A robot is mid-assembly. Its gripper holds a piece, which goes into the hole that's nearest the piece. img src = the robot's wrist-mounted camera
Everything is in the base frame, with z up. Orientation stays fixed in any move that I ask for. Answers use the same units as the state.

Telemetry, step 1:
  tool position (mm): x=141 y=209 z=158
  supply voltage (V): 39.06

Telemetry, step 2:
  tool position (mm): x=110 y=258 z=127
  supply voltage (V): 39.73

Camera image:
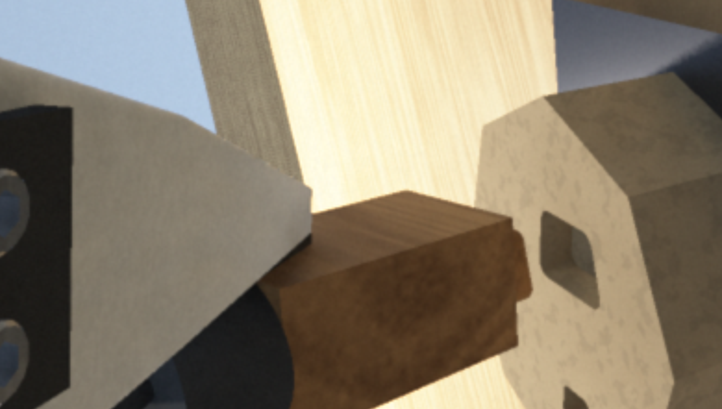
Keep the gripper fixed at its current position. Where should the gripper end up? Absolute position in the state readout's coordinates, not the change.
x=110 y=258 z=127
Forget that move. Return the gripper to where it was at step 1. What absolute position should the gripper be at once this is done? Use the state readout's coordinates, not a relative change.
x=141 y=209 z=158
